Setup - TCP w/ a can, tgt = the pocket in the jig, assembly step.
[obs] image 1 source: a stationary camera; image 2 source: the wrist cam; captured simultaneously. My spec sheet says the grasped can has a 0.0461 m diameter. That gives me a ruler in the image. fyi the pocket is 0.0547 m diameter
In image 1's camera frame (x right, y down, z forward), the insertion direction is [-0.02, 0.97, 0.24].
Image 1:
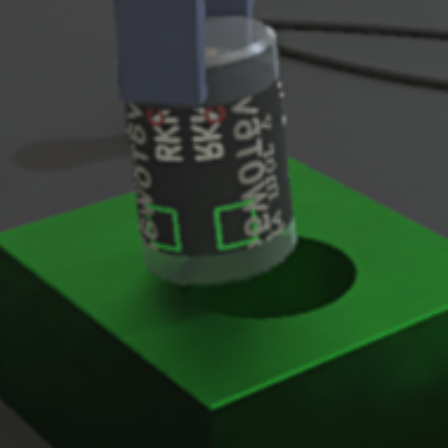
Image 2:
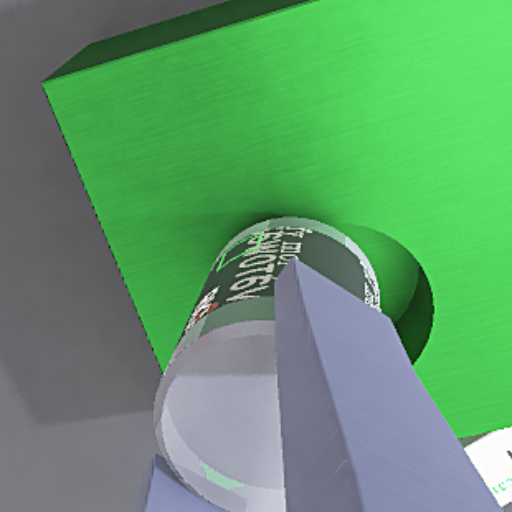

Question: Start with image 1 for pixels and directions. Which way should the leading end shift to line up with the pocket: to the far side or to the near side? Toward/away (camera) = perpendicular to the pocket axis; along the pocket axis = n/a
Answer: Near side
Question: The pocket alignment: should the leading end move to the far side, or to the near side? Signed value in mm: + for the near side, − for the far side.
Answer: +4
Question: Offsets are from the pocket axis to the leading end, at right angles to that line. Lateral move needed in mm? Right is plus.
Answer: 14 mm
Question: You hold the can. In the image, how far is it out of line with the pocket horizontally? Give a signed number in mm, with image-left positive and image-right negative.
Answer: +14 mm
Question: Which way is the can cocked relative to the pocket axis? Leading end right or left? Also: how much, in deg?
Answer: Right, 5.0°
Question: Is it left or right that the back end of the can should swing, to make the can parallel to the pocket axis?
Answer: Right
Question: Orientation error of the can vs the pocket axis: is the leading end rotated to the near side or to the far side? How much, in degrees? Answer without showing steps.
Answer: Near side, 1.4°
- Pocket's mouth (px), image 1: [267, 274]
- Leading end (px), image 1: [220, 253]
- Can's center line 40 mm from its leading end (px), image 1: [206, 130]
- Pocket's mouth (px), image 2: [336, 318]
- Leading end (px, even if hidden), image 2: [293, 300]
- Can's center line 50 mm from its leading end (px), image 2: [276, 387]
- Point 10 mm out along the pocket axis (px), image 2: [338, 334]
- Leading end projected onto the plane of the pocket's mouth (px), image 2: [293, 291]
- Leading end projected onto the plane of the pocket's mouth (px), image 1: [221, 270]
